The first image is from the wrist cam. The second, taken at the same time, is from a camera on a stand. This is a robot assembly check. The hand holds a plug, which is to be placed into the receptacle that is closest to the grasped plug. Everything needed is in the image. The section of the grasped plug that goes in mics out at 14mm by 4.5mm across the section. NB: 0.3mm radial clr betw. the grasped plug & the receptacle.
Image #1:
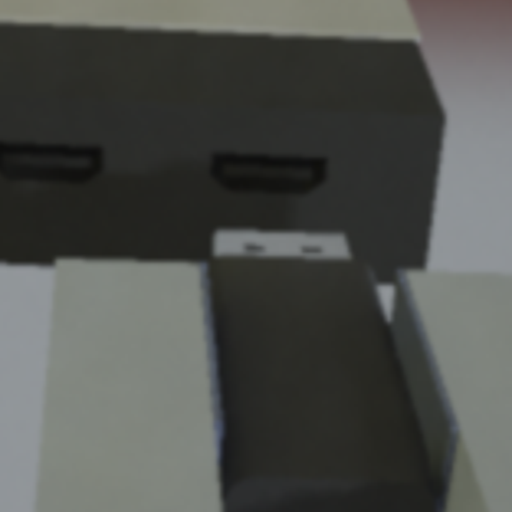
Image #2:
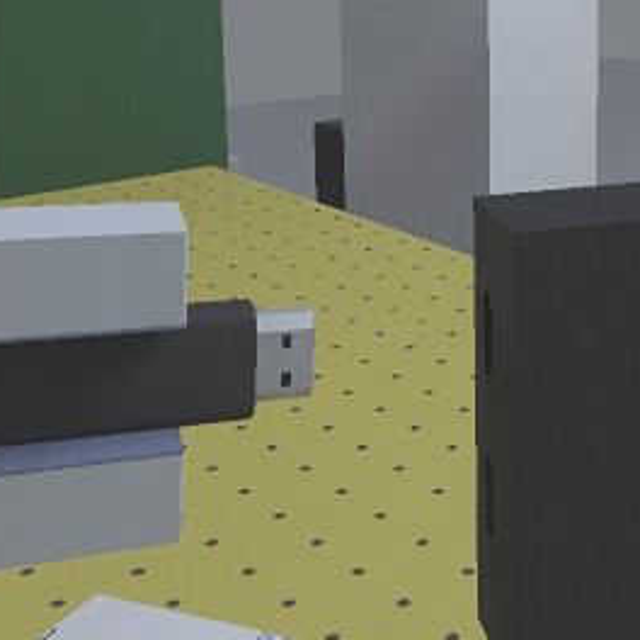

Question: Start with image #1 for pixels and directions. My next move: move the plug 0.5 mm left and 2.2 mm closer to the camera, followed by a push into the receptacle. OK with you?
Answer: No. That move goes the wrong way. Swing the plug's back end 3° left, pivoting on its tip. Move the plug 0.5 mm left and 2.2 mm farther from the camera. Then guide it straight in.
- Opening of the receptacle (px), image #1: (268, 174)
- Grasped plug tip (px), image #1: (278, 250)
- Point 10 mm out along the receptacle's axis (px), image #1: (270, 204)
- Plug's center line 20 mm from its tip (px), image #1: (295, 340)
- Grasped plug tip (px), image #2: (312, 352)
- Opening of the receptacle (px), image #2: (488, 335)
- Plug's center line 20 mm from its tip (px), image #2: (177, 365)
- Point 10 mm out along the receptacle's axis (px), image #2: (428, 343)
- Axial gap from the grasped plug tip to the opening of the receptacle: 28.1 mm
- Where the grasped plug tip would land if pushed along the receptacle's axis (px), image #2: (484, 329)
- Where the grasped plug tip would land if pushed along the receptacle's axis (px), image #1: (270, 157)
